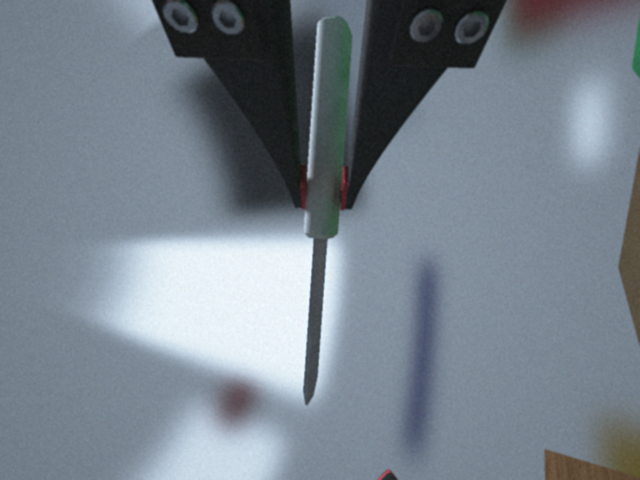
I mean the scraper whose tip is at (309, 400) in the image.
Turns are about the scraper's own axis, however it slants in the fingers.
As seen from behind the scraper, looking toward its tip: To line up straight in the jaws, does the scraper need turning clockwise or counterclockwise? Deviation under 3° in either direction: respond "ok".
counterclockwise
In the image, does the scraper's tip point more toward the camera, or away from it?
away
